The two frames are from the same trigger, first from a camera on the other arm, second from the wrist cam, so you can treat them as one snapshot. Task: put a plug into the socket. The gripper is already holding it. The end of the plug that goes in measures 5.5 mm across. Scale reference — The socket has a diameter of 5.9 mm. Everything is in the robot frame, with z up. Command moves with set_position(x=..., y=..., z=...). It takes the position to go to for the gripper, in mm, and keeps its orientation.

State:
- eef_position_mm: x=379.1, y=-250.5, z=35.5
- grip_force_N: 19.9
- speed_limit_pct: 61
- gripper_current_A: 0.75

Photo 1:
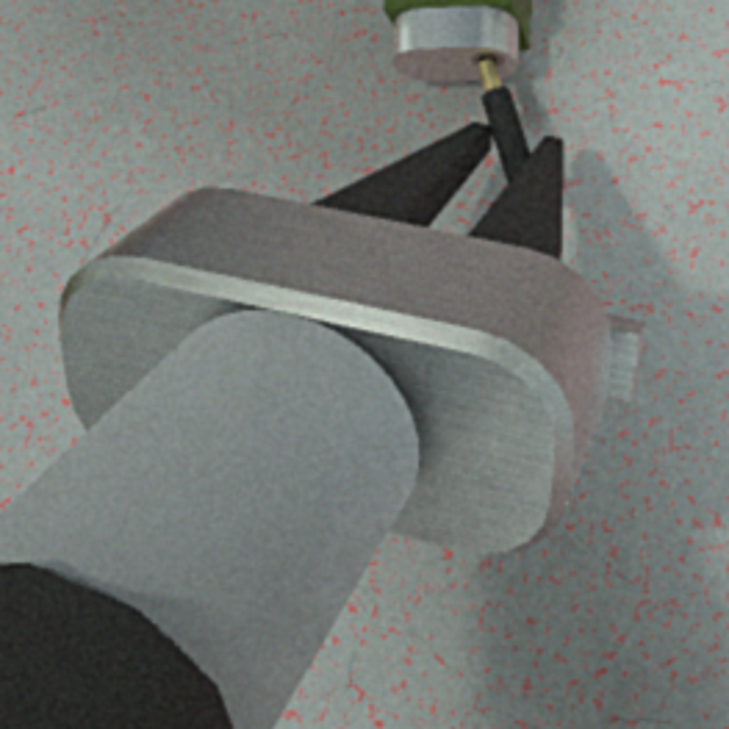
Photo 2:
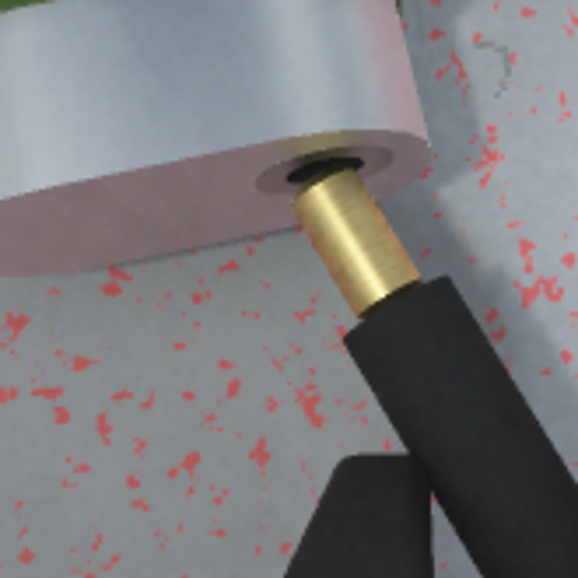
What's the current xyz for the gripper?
x=379.1, y=-250.5, z=35.5

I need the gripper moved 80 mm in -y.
set_position(x=379.1, y=-330.5, z=35.5)
